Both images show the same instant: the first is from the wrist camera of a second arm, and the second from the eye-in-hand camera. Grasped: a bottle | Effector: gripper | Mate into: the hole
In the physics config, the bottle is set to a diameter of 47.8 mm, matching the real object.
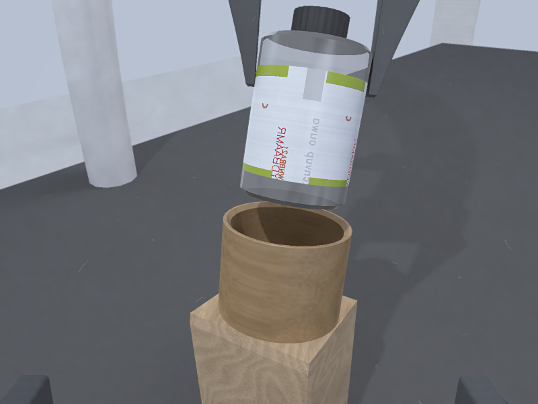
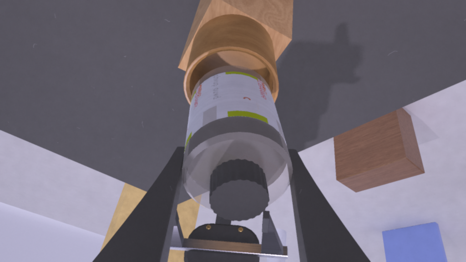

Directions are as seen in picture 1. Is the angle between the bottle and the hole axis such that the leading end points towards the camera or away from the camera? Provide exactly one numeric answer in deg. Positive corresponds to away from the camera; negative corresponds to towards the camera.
-8
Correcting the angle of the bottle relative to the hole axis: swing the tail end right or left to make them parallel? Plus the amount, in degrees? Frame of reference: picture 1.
Left, 3°
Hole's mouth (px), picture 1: x=287, y=221
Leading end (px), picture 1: x=291, y=197
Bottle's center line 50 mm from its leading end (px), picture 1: x=310, y=85
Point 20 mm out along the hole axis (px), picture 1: x=292, y=179
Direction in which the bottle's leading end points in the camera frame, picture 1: [-0.15, 0.97, 0.17]
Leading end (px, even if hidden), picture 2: x=231, y=101
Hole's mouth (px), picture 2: x=231, y=90
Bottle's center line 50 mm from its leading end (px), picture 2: x=235, y=154
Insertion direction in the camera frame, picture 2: [0.02, -0.68, 0.73]
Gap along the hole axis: 11.4 mm
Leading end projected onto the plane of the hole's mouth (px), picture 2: x=232, y=90
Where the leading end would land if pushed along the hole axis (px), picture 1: x=289, y=221
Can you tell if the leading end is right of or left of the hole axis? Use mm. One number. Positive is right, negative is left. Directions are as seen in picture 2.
0.7
